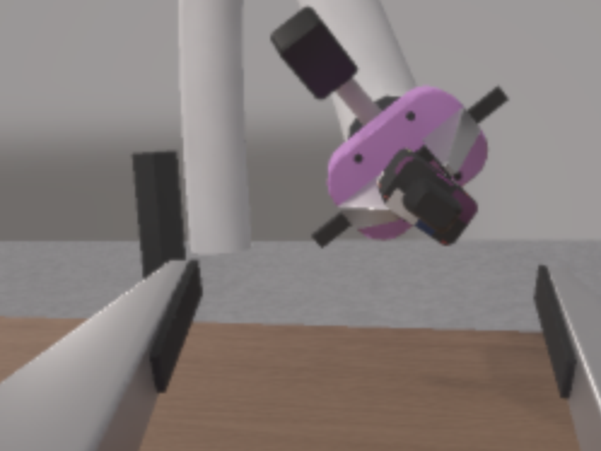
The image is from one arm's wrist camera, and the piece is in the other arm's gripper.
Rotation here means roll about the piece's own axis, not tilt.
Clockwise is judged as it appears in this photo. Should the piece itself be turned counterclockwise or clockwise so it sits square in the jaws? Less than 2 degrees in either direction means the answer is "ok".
Clockwise

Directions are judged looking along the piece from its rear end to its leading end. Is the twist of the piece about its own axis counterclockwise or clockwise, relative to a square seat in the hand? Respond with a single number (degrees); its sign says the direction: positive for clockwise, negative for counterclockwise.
15

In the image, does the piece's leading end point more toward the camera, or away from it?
Toward

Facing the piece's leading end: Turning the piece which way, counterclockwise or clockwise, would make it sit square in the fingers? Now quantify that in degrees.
Clockwise, 15 degrees
